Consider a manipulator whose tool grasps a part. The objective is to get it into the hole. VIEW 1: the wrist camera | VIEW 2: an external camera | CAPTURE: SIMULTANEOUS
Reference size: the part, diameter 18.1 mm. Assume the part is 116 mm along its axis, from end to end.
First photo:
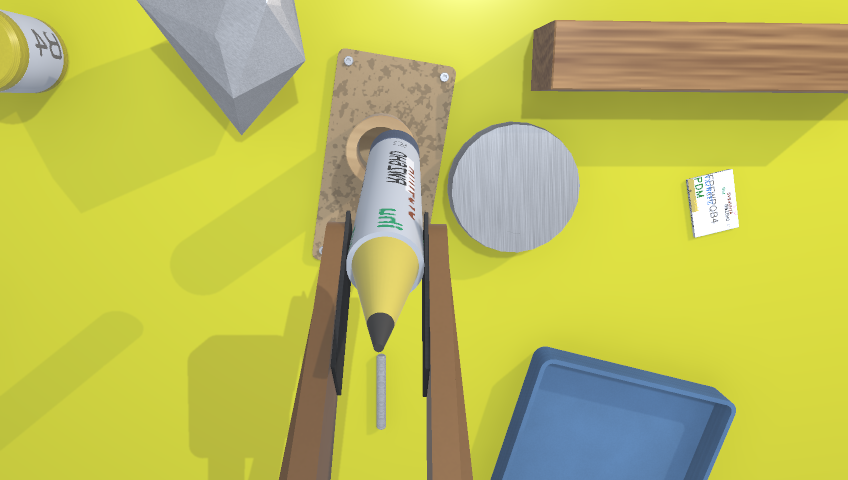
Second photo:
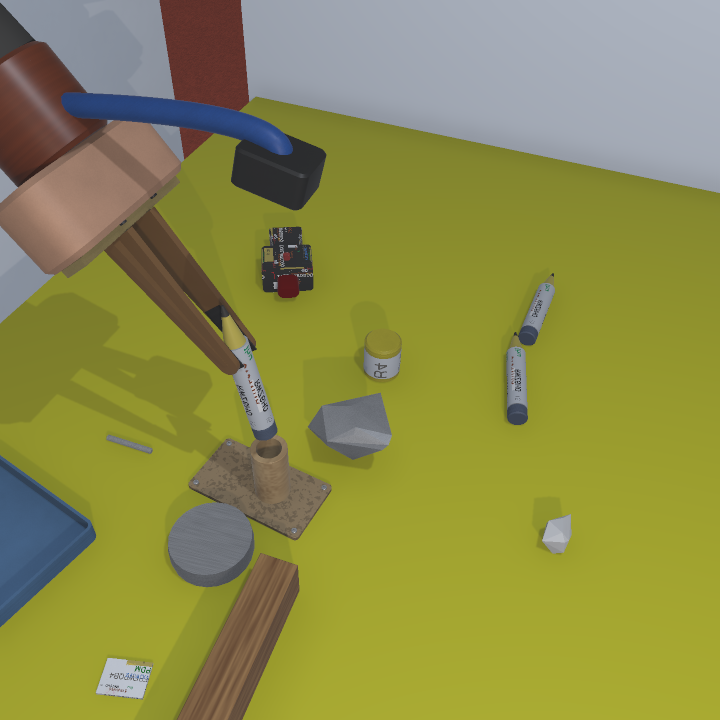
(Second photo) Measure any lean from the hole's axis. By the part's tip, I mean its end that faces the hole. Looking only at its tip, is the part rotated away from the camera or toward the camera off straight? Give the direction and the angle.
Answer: Toward the camera, 8.4°
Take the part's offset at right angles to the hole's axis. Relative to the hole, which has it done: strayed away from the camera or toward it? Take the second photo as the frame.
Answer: toward
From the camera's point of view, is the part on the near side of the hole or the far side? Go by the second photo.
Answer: The near side.
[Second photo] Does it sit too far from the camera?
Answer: No.
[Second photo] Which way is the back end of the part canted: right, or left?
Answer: It's canted left.
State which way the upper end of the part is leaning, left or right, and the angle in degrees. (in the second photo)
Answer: Left, 10.0 degrees
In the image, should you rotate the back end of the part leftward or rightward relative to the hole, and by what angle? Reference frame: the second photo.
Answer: Rightward, 10.0°
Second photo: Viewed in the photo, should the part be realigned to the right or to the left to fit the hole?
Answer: Right
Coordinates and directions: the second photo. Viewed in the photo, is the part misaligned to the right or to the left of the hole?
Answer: Left
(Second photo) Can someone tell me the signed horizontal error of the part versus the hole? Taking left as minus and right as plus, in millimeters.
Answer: -1.0 mm
